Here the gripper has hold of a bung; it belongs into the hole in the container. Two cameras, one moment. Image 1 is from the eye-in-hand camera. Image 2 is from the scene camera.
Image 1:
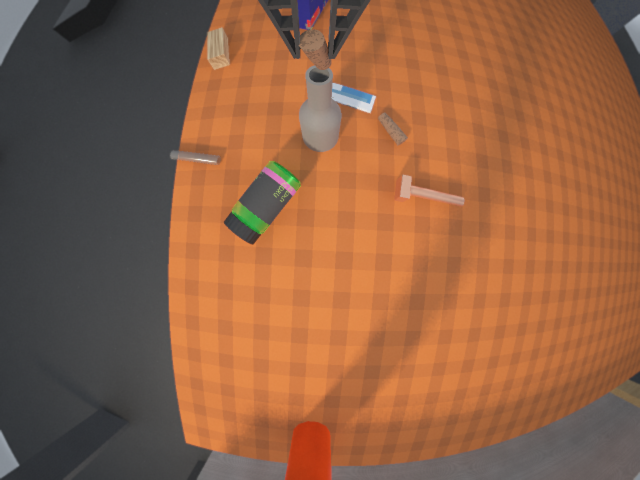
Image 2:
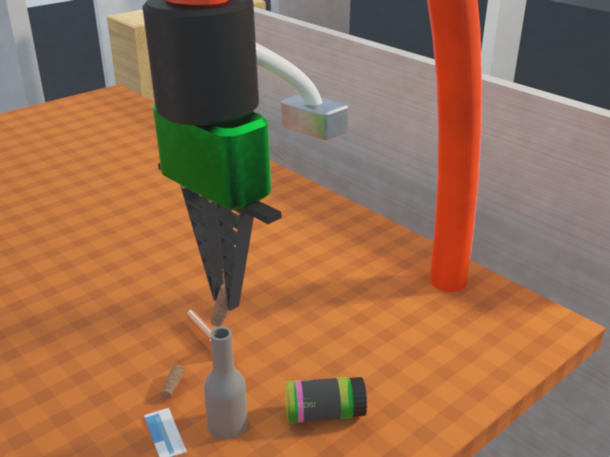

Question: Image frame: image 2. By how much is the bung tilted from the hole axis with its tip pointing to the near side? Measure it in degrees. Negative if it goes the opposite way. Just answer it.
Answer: +2
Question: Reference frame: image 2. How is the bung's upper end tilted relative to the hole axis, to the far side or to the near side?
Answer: Far side
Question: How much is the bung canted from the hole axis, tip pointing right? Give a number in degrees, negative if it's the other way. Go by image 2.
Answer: -21
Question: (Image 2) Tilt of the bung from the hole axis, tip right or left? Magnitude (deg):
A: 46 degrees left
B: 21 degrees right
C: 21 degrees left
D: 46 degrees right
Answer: C
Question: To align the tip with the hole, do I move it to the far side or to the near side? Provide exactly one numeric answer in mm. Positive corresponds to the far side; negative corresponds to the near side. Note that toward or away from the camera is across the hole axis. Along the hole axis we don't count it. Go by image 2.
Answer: -1
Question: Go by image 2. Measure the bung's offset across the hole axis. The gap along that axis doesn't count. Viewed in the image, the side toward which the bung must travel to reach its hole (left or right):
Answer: Right
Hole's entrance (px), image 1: [319, 74]
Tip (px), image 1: [323, 62]
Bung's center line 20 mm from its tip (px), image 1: [317, 51]
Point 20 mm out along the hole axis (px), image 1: [318, 56]
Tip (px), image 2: [216, 322]
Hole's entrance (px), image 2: [221, 333]
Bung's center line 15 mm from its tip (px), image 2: [221, 308]
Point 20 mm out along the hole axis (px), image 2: [219, 314]
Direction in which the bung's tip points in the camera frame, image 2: [-0.35, 0.85, 0.40]
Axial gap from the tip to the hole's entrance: 11 mm
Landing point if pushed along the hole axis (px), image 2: [216, 333]
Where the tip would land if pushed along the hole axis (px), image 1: [323, 72]
